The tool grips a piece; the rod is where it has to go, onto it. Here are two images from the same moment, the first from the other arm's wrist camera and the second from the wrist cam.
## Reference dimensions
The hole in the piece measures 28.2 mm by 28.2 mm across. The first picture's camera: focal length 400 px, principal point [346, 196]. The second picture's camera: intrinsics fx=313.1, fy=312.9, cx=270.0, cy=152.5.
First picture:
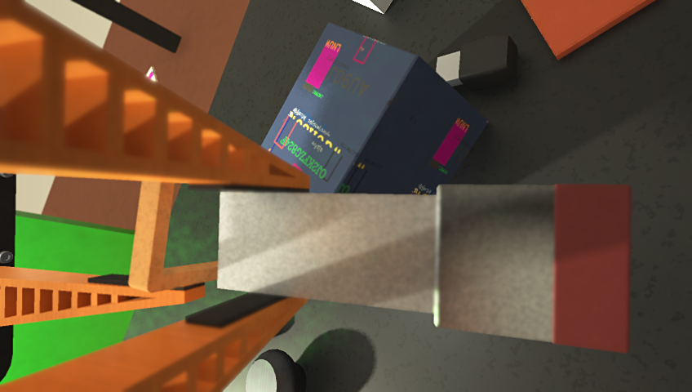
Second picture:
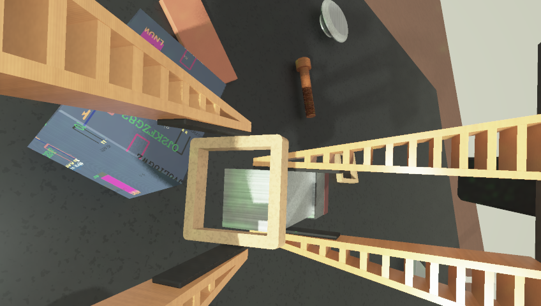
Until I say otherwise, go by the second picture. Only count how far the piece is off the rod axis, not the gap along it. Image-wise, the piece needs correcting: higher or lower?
Lower

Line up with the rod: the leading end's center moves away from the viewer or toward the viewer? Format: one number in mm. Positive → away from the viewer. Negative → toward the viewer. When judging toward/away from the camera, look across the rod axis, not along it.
2.2

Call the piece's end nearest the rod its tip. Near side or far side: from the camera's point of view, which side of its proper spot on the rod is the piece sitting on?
Near side

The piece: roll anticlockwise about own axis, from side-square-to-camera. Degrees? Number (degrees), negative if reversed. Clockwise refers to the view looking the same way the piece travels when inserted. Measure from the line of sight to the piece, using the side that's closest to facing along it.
3

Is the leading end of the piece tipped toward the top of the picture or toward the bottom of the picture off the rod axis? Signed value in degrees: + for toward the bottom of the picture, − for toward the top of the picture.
6

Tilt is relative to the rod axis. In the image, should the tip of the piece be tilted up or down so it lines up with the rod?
up

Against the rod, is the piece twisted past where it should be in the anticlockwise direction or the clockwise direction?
anticlockwise

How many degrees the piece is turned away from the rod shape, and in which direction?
2° counterclockwise

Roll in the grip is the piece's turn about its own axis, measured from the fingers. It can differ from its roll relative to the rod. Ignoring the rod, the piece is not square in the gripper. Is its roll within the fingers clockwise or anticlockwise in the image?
Anticlockwise

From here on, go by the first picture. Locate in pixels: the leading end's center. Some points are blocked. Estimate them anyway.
[209, 218]

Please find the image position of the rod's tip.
[246, 236]

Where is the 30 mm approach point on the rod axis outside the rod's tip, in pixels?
[160, 231]

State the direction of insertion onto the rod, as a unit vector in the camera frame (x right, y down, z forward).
[0.94, 0.02, -0.35]

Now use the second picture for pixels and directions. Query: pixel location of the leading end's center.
[239, 189]

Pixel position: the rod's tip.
[249, 199]

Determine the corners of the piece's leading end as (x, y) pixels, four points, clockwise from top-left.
[201, 141], [289, 137], [285, 247], [193, 237]

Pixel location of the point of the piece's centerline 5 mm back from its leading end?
[232, 189]

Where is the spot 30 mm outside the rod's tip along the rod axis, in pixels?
[205, 208]

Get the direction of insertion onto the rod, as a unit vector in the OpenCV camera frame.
[0.37, 0.05, 0.93]

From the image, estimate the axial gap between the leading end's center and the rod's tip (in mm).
11.2 mm

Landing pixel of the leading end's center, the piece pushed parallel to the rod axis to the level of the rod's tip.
[253, 188]

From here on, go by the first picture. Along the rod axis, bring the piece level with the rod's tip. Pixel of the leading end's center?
[244, 219]

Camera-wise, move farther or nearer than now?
Farther

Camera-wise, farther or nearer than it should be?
Nearer
